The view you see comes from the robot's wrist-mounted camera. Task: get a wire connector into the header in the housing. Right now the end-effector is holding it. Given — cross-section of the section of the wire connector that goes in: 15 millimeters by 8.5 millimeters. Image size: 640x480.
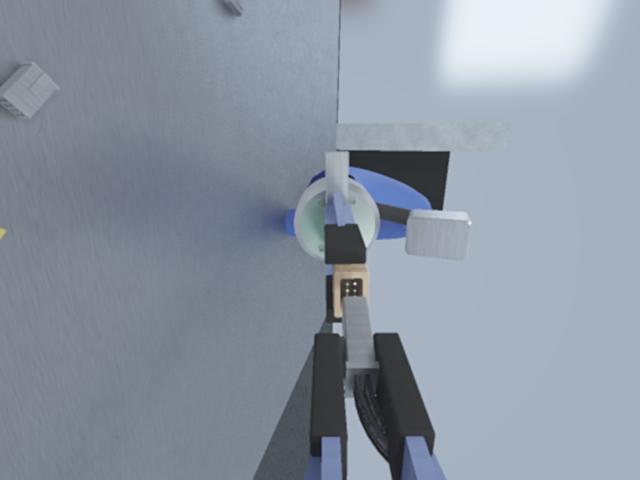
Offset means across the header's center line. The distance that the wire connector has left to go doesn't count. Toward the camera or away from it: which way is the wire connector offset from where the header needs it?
Toward
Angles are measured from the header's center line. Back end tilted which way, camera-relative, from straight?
Away from the camera.
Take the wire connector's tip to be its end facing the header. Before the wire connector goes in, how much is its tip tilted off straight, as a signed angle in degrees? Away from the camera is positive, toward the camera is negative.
-17°
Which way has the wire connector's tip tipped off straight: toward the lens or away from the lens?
Toward the lens, by 17°.
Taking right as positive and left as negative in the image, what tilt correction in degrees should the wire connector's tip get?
-3°
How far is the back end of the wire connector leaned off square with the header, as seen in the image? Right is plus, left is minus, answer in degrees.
-3°
